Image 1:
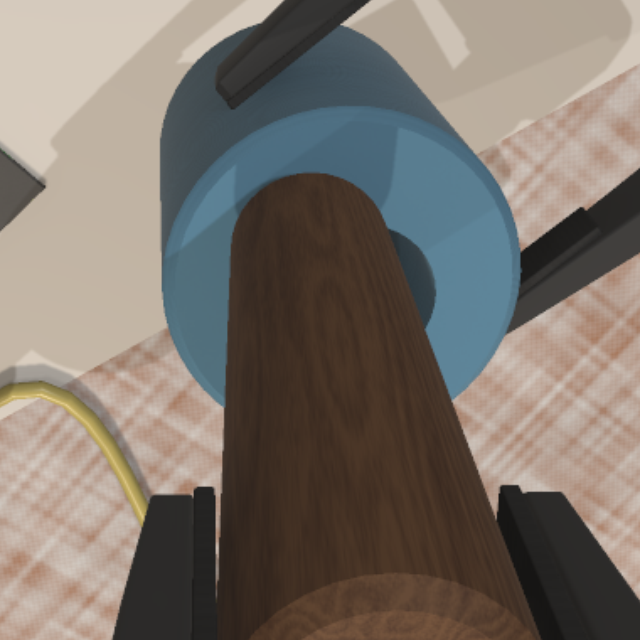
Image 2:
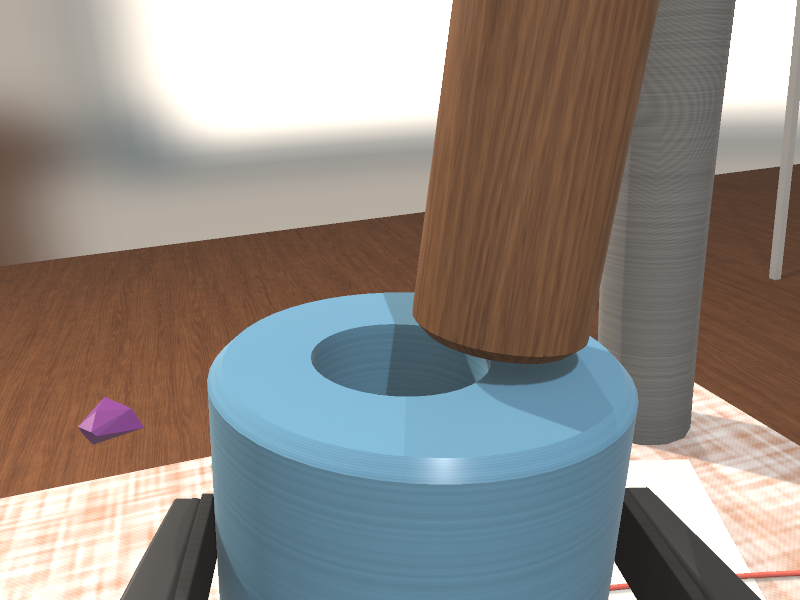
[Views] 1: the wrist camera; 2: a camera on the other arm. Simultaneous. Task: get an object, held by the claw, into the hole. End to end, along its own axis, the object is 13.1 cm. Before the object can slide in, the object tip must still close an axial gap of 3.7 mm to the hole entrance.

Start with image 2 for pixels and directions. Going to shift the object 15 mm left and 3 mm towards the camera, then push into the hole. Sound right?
No. Tilt the object's back end 5° left, pivoting on its tip. Then make that move, and slide it straight in.
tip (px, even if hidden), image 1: [309, 246]
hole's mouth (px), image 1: [360, 297]
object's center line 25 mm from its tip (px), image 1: [317, 293]
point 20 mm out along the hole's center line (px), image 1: [378, 343]
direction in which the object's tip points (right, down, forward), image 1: [-0.06, -0.23, 0.97]
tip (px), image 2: [497, 334]
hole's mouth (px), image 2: [400, 356]
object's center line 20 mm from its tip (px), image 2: [517, 213]
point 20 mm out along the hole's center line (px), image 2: [405, 236]
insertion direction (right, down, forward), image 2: [-0.03, 0.94, 0.33]
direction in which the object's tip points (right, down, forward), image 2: [-0.12, 0.95, 0.30]
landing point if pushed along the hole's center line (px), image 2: [495, 354]
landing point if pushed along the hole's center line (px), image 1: [307, 238]

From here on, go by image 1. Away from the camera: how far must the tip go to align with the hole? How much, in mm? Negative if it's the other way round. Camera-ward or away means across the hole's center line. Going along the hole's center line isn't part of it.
15

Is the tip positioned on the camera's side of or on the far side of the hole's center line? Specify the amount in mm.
camera's side, 15 mm

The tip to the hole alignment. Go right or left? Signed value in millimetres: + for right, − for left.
5

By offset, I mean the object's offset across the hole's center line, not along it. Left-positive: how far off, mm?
5 mm
